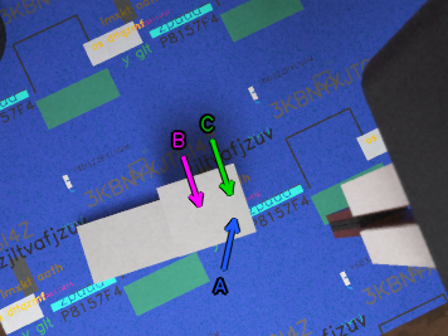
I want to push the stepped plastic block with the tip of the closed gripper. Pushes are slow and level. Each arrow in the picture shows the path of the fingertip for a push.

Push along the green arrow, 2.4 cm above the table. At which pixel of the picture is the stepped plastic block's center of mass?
[190, 219]

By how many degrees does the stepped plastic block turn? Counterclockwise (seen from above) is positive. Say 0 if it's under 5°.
-22
